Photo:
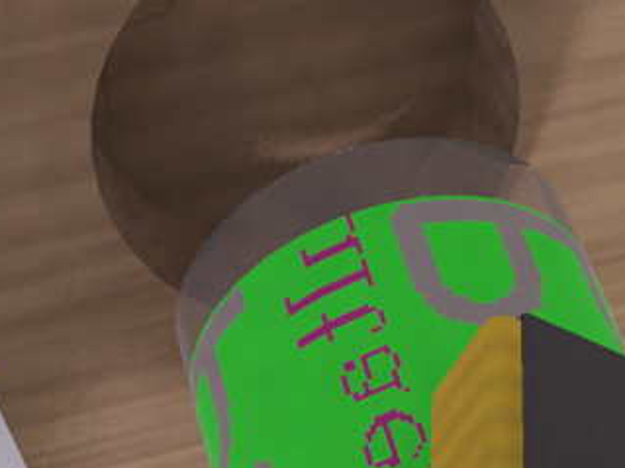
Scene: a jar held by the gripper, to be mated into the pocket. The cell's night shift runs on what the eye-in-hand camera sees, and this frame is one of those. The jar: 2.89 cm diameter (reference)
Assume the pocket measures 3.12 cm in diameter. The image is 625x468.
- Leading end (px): (372, 279)
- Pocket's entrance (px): (314, 144)
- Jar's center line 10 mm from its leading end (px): (410, 391)
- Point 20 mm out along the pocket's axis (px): (386, 322)
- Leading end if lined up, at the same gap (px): (345, 221)
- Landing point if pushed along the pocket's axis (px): (341, 202)

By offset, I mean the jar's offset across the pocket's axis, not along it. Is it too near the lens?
No

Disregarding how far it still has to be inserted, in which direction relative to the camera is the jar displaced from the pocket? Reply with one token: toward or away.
away

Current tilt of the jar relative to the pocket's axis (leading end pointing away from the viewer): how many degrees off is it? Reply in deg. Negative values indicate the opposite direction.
-11
